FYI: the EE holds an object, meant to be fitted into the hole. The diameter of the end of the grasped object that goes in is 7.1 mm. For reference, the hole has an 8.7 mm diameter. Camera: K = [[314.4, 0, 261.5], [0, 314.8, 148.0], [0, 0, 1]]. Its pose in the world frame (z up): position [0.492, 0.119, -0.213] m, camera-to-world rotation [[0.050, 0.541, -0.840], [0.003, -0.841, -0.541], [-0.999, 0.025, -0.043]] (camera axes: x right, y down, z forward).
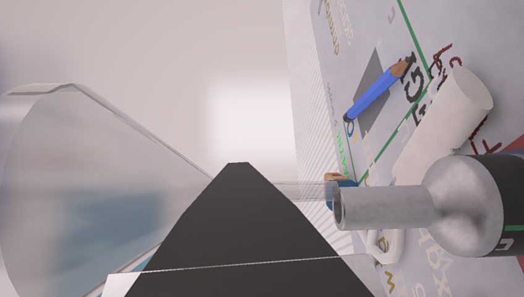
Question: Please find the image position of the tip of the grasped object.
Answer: (336, 190)
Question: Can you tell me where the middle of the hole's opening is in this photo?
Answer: (337, 208)
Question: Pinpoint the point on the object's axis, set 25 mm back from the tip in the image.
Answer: (252, 192)
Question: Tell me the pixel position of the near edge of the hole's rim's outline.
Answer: (341, 209)
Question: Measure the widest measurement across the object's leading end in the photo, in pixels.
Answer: 19
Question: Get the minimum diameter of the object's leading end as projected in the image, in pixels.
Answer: 5
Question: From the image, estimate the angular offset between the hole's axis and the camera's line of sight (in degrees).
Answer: 75
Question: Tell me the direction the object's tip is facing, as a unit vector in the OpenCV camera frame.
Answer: [1.00, -0.01, 0.02]
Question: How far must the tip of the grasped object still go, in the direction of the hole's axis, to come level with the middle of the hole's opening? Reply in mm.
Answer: 0 mm
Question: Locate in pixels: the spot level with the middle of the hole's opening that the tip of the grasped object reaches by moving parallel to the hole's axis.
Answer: (337, 190)
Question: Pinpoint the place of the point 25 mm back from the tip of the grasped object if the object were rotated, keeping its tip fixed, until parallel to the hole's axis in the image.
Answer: (252, 193)
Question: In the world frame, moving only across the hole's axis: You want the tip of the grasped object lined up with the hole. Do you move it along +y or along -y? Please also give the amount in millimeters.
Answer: 5 mm -y
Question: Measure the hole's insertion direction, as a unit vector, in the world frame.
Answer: [0.00, 0.00, -1.00]
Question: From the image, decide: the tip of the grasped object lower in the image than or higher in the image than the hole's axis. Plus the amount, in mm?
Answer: 5 mm higher
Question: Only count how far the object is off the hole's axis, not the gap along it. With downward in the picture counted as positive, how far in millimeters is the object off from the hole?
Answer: -5 mm
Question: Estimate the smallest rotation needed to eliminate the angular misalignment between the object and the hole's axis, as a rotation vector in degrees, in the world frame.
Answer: [0, 2, 0]
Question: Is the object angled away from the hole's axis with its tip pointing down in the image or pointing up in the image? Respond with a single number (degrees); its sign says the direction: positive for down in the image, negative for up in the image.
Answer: 1
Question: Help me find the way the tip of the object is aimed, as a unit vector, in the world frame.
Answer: [0.03, 0.00, -1.00]
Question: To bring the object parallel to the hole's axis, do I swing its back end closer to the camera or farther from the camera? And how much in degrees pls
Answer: 1° closer
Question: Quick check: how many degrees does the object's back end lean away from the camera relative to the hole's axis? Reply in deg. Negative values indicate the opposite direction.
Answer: 1
